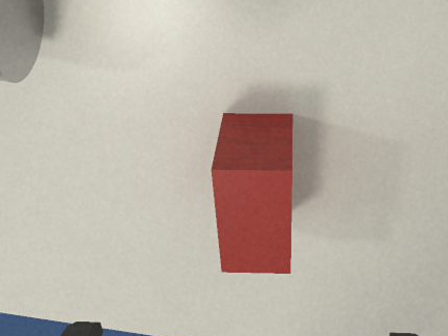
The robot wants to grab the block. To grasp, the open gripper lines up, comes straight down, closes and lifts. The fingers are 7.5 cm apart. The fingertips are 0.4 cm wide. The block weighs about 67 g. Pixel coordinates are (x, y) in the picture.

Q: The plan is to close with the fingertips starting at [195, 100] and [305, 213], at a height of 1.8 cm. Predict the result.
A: It slips out as the fingers close.
